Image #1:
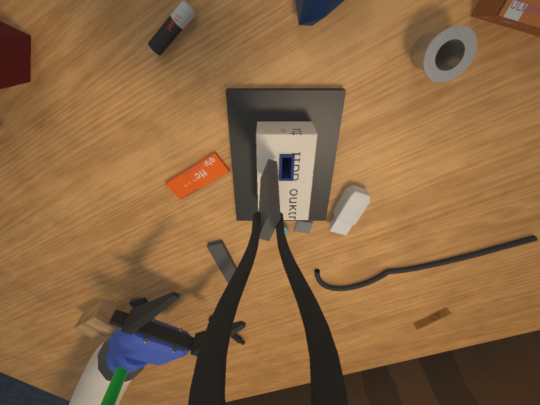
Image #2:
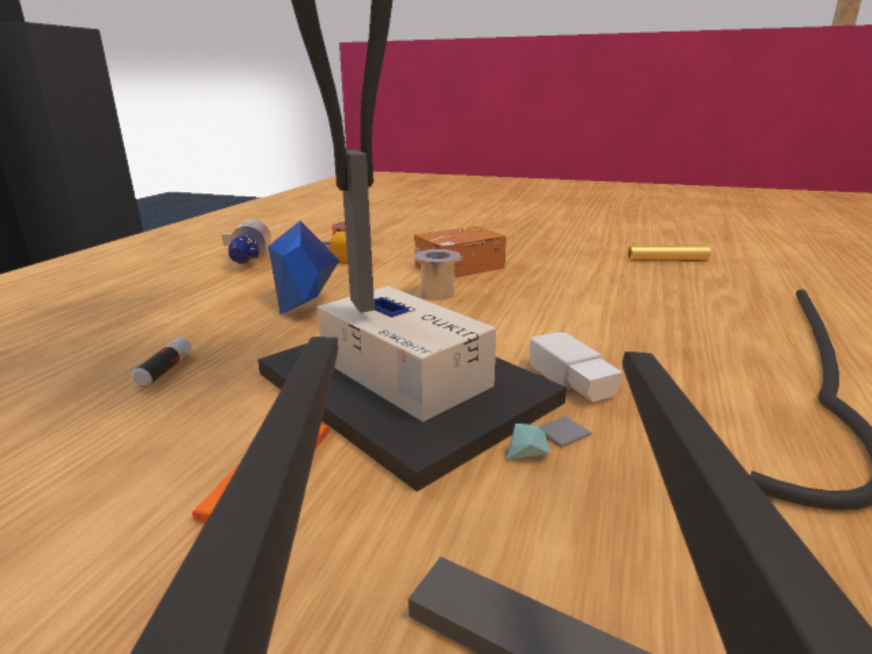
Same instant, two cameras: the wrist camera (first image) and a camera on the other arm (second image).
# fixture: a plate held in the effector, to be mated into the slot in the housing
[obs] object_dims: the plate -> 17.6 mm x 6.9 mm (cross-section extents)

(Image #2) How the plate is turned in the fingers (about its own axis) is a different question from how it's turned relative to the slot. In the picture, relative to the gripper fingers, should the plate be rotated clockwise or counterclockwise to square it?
It should be rotated counterclockwise.

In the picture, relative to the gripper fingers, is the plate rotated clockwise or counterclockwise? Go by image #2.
It's rotated clockwise.

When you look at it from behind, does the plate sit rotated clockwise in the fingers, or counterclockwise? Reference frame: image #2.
clockwise

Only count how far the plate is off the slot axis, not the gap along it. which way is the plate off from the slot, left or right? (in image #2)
left

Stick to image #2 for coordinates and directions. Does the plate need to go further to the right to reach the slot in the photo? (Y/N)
Y

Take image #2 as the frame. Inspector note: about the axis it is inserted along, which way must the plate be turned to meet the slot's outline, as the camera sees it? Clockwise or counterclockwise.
counterclockwise

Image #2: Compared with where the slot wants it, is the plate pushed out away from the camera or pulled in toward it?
Pulled in
